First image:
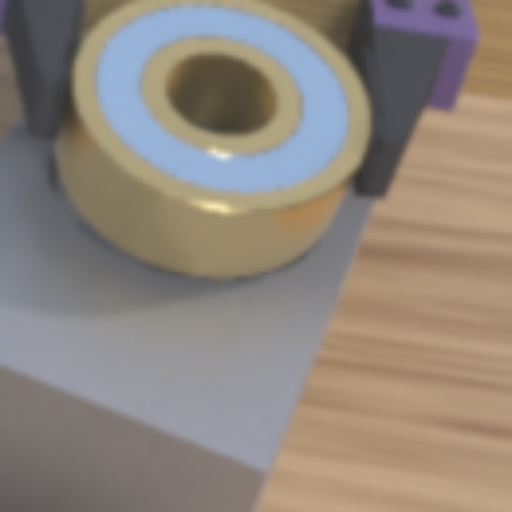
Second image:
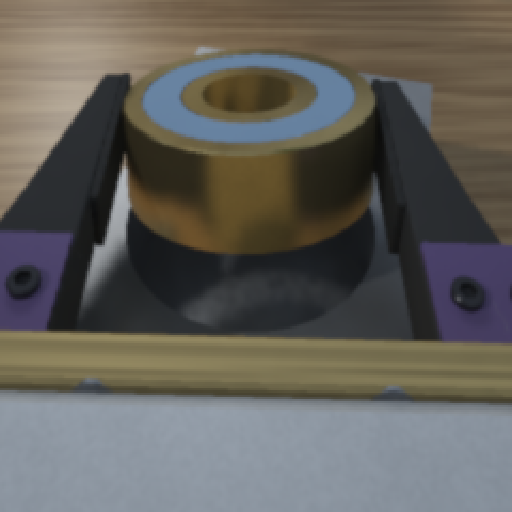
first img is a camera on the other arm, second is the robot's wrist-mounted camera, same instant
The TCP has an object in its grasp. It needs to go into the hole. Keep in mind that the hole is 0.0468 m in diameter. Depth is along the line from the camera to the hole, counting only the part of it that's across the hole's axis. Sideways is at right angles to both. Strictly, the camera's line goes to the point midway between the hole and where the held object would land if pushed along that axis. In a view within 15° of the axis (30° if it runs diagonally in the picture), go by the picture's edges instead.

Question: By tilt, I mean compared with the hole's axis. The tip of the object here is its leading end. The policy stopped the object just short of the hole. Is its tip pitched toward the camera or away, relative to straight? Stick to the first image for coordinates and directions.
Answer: Its tip is pitched away from the camera.
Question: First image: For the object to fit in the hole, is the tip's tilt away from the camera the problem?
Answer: Yes
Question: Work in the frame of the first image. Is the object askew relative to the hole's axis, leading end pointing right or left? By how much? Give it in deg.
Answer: 4° left
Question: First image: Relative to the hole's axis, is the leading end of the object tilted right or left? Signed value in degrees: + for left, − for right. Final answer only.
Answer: 4
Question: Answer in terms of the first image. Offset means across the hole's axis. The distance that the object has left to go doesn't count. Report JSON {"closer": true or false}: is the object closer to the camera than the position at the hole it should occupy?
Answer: {"closer": true}
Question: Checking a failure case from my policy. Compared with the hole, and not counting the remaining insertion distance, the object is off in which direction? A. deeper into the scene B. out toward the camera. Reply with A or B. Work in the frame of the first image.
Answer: B
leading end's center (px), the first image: (195, 162)
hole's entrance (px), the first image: (186, 186)
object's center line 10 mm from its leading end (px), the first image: (210, 122)
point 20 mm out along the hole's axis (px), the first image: (211, 90)
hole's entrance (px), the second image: (251, 219)
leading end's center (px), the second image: (251, 176)
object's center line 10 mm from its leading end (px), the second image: (250, 127)
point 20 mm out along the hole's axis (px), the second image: (253, 132)
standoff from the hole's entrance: 8 mm
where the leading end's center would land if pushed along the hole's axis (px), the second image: (250, 207)
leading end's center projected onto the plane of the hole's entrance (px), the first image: (186, 197)
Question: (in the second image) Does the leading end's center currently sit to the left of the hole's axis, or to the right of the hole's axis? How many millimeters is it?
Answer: 0 mm
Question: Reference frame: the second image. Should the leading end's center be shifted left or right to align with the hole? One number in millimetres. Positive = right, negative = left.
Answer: 0
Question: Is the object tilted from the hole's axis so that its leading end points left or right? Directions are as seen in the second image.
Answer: right
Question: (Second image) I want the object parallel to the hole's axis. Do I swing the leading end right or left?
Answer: left
